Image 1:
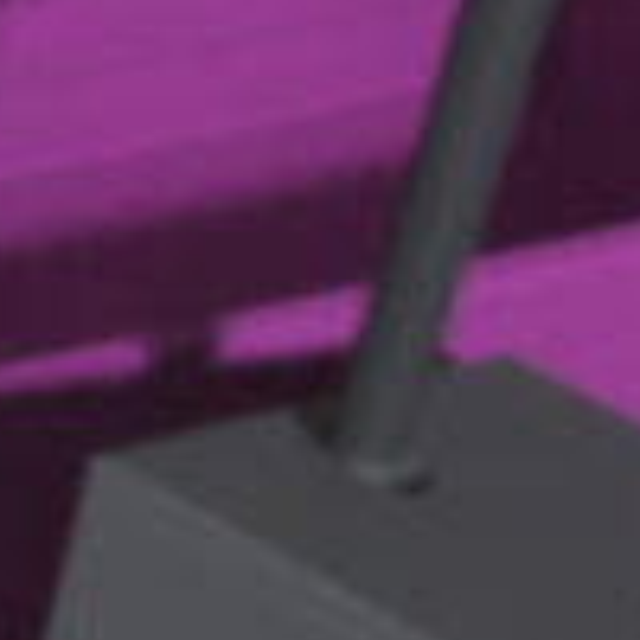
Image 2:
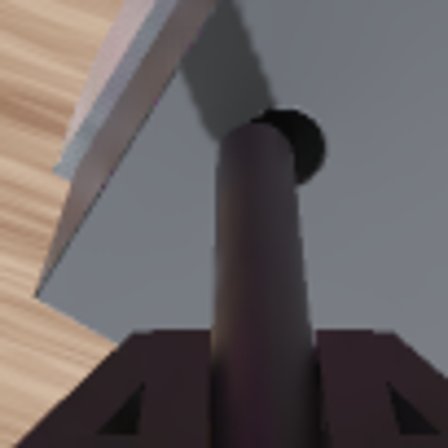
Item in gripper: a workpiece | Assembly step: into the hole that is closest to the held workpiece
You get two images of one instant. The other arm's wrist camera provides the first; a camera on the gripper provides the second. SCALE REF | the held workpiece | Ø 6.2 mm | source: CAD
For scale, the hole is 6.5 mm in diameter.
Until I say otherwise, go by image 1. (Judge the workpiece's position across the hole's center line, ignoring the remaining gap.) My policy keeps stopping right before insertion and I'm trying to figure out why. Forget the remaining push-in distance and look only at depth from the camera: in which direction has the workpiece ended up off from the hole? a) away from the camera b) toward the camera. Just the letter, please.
b
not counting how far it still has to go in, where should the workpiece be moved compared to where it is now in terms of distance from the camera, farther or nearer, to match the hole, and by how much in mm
farther, 0.7 mm
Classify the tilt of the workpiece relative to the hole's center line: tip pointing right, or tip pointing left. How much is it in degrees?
1° left
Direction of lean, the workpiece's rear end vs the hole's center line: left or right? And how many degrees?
1° right
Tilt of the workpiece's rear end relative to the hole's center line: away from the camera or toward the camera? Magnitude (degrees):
1° toward
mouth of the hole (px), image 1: (390, 469)
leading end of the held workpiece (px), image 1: (364, 447)
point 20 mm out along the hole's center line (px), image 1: (466, 214)
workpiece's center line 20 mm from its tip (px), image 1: (445, 192)
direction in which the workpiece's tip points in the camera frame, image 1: [-0.30, 0.81, 0.51]
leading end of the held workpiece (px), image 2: (255, 159)
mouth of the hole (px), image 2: (284, 147)
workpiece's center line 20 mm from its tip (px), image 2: (258, 249)
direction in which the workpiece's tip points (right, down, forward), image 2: [0.00, -0.29, 0.96]
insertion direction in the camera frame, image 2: [0.02, -0.28, 0.96]
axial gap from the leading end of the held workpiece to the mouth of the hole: 1.3 mm
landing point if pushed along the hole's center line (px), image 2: (255, 154)
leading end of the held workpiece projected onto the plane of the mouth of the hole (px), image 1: (359, 463)
